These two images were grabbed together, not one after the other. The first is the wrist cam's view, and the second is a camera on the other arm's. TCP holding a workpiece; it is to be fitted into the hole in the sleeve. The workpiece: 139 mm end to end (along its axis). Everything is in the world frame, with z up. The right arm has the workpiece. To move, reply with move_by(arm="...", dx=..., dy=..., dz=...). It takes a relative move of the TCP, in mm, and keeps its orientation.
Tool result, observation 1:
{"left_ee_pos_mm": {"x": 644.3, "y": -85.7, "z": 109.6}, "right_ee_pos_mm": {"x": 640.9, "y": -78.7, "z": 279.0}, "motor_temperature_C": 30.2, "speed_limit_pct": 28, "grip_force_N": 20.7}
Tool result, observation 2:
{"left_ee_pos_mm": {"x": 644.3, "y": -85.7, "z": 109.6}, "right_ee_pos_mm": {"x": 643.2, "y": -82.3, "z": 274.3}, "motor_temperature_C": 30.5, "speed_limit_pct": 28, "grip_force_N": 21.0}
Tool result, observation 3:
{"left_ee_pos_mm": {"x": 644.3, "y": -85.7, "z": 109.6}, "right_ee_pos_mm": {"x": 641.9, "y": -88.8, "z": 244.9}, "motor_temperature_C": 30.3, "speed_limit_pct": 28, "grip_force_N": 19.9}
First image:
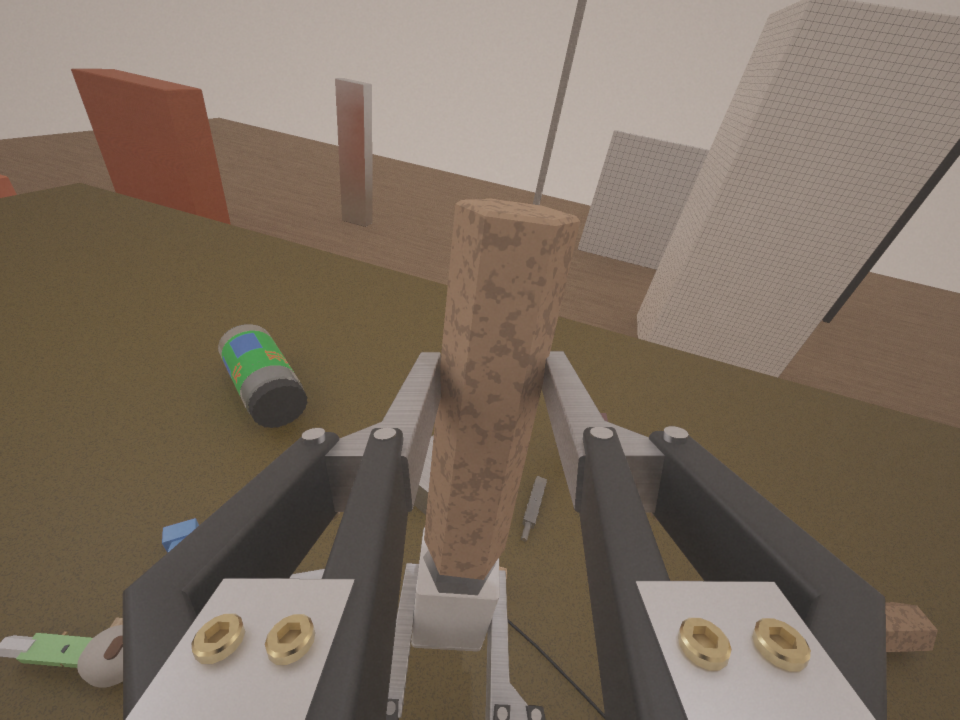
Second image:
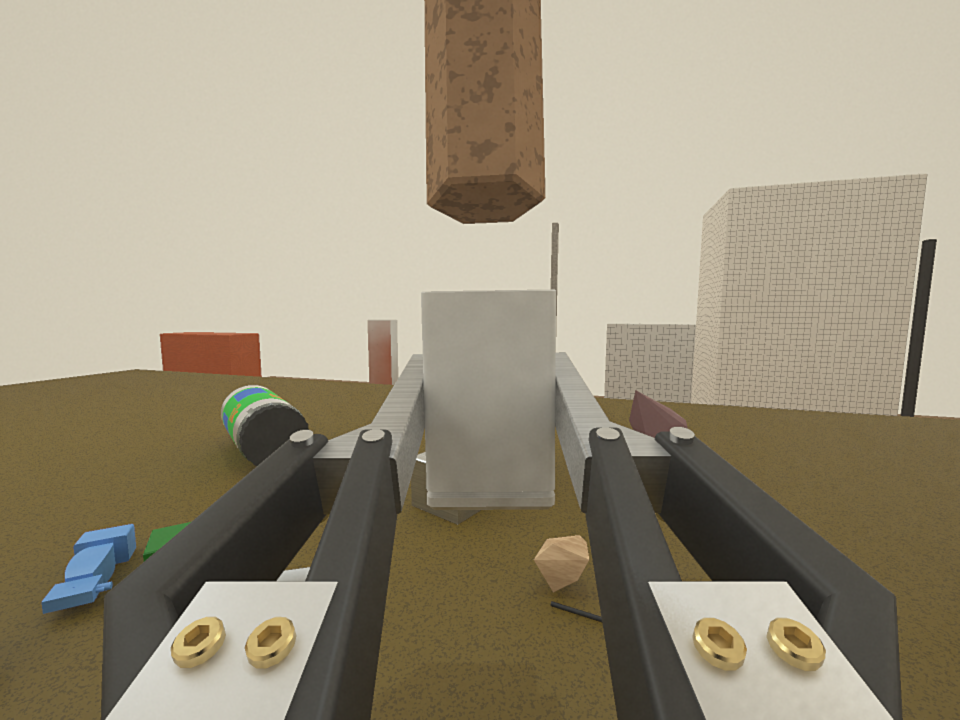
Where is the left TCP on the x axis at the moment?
644.3 mm
